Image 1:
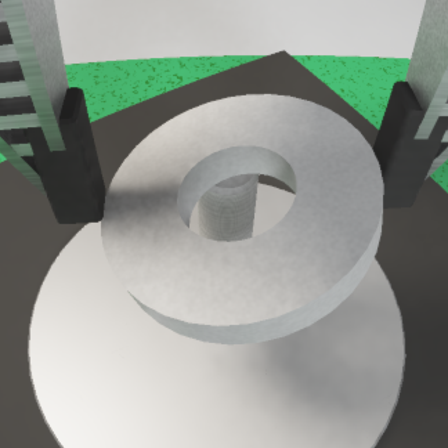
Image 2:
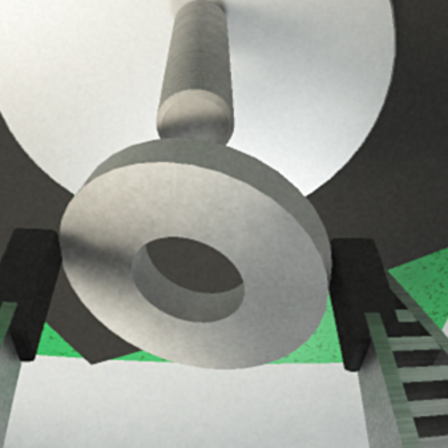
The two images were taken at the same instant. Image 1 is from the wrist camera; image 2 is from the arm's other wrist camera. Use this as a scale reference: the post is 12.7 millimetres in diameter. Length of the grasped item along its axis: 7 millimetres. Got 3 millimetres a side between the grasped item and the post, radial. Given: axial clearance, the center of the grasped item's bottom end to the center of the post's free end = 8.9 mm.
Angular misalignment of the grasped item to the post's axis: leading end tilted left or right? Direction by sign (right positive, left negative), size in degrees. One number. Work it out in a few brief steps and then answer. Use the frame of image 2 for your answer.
Leading end at [198, 253]
10 mm back along its center line: [181, 295]
If it were straight, that would be at [196, 298]
The difference has a component of 15.3 px left
At about 6.49 px/mm, that's 15.3 / 6.49 = 2.4 mm
Its back end leans asin(2.4 / 10) = 14° that way, so its leading end points right
So: 14
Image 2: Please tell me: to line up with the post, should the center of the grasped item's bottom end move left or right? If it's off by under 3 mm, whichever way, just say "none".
none
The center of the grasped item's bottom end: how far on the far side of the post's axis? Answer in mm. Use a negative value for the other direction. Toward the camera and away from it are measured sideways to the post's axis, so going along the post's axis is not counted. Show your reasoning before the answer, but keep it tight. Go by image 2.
Image 2: leading end at [198, 253], post at [195, 127]
Image 1: leading end at [244, 217], post at [227, 167]
Let g be the gap along the axis, d the offset away from image 2's camera, and s the offset to the right in image 2
s ≈ 1.3 mm
In image 2 it looks 20.9 mm out along the axis: 0.5 g + 0.87 d - 0.01 s = 20.9
In image 1 it looks -7.9 mm out along the axis: 0.67 g - 0.74 d + 0.07 s = -7.9
Solving: g = 8.9 mm, d = 18.9 mm
So: 18.9
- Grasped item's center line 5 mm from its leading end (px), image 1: [238, 198]
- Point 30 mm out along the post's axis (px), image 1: [233, 41]
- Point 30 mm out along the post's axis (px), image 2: [188, 258]
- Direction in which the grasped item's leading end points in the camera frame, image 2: [0.24, -0.59, 0.77]
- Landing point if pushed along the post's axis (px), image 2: [199, 219]
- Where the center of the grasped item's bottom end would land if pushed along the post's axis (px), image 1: [242, 246]
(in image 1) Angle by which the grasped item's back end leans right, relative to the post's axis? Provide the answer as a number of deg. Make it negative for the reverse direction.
-14
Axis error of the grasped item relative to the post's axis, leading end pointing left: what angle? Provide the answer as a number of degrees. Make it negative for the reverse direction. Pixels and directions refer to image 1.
-14
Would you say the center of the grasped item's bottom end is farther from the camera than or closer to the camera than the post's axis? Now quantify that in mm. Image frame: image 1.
18.7 mm closer
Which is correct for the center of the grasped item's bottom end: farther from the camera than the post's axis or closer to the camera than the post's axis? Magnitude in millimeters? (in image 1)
18.7 mm closer
